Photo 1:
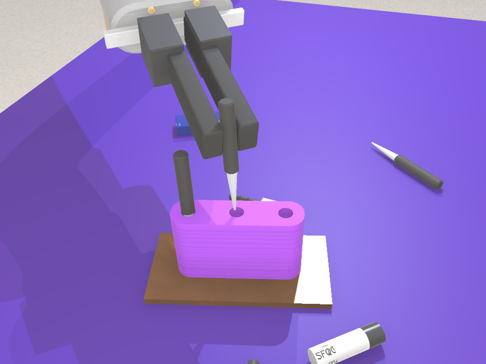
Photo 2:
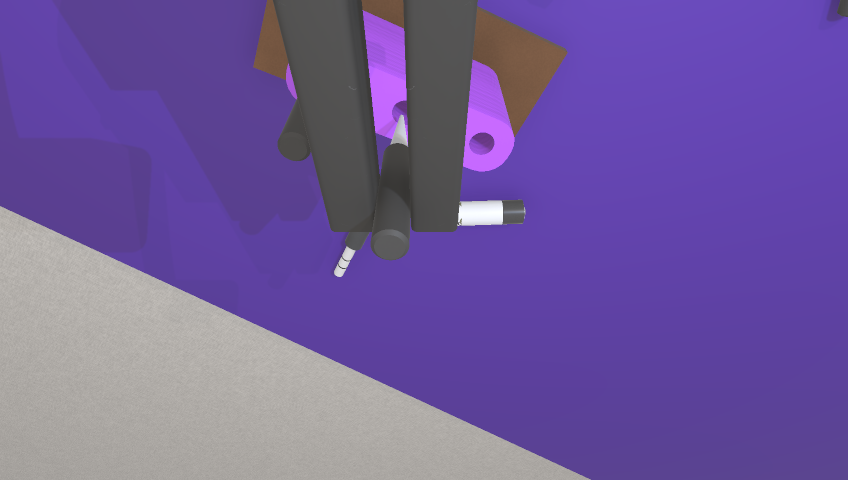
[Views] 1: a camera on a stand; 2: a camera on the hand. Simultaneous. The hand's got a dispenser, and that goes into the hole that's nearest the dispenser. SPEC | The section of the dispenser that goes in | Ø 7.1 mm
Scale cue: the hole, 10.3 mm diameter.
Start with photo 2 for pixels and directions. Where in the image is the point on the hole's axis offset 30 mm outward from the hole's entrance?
(402, 153)

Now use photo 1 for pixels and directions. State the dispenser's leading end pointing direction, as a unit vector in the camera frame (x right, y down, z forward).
[0.05, 0.81, 0.59]

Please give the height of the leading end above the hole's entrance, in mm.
3

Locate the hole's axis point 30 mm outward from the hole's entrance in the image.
(234, 178)

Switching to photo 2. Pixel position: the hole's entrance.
(405, 113)

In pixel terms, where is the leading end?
(401, 116)

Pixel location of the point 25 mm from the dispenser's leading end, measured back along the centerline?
(399, 145)

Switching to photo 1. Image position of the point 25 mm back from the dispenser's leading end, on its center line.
(232, 179)

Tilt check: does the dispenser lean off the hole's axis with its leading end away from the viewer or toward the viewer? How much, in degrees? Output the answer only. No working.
4.0° toward

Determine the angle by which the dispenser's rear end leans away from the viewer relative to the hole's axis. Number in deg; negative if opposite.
4.0

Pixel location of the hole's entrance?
(236, 212)

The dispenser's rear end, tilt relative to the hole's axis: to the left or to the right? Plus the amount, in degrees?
1.2° left

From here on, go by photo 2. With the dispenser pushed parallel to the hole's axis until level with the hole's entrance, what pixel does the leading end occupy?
(402, 113)

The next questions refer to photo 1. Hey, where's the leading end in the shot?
(234, 209)

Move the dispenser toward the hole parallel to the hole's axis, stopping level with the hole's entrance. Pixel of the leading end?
(234, 212)

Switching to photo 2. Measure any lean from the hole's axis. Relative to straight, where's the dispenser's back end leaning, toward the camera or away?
It's leaning toward the camera.
